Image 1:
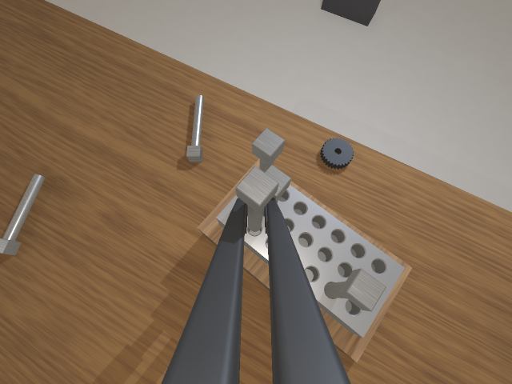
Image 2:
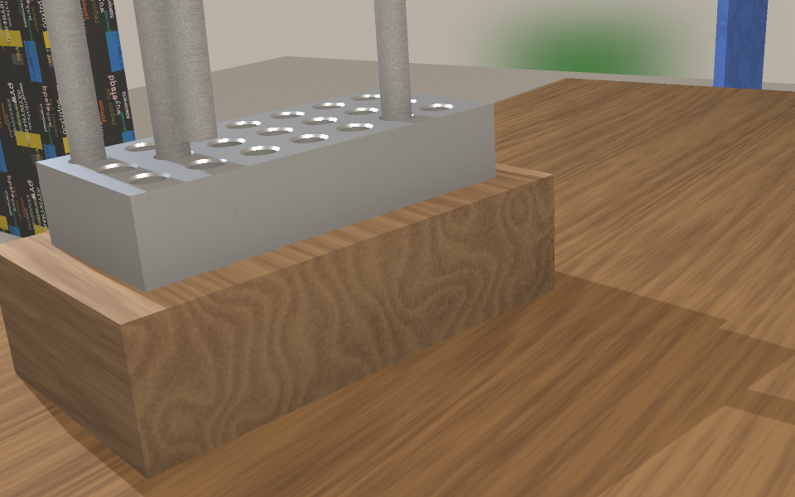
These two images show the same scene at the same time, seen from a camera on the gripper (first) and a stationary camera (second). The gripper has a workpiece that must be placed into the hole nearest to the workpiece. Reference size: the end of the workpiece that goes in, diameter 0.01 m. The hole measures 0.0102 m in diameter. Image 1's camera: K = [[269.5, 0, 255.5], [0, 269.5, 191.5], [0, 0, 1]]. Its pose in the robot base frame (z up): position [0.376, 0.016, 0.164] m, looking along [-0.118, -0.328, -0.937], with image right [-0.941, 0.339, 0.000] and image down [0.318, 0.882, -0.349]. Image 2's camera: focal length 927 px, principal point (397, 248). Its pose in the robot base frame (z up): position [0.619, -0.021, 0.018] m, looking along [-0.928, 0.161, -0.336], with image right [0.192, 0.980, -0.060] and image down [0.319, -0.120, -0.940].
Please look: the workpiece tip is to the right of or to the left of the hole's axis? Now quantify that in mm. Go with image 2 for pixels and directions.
Left, 0.9 mm

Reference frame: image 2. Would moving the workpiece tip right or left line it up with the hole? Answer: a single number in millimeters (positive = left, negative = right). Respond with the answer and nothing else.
-0.9
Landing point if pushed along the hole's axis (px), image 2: (203, 163)
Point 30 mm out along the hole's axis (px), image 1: (254, 218)
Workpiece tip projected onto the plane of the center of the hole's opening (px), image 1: (254, 227)

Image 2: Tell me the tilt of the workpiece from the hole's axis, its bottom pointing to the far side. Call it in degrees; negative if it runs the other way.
-1
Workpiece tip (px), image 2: (199, 138)
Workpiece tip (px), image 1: (254, 225)
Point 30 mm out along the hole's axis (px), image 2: (191, 54)
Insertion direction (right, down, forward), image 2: [0.06, 0.94, 0.34]
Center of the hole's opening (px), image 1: (254, 228)
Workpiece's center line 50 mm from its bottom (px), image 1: (255, 206)
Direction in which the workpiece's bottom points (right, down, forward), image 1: [-0.02, 0.34, 0.94]
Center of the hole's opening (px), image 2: (206, 163)
